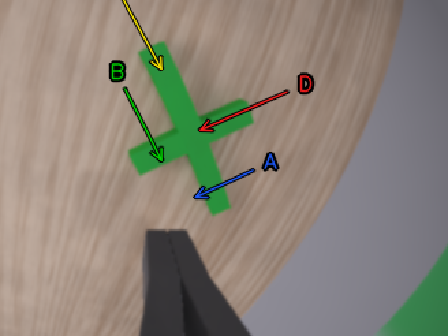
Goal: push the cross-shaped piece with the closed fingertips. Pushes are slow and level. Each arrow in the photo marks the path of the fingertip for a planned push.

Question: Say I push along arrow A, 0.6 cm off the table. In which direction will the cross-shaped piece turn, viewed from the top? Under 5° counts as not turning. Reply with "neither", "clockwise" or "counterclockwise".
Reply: clockwise
